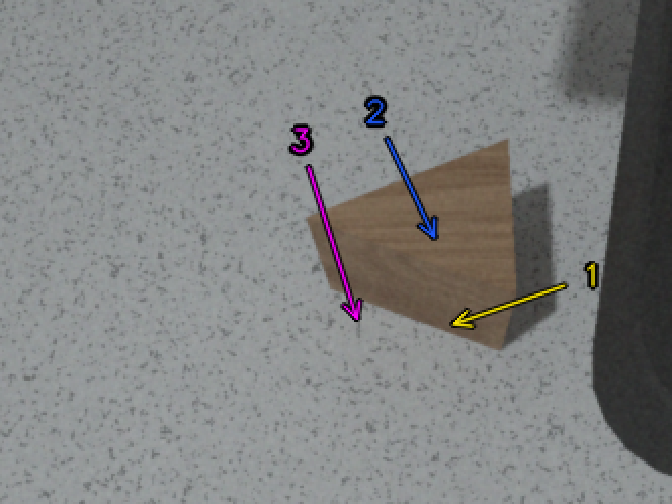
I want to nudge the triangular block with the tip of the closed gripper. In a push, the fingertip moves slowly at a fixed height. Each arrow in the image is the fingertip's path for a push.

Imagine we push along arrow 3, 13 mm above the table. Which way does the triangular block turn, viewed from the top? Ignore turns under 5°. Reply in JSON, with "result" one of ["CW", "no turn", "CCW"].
{"result": "CCW"}

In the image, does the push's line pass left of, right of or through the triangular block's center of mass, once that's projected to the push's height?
Left of it

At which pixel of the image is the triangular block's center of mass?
(442, 254)

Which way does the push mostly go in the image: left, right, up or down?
down

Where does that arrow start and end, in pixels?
From (308, 166) to (356, 318)
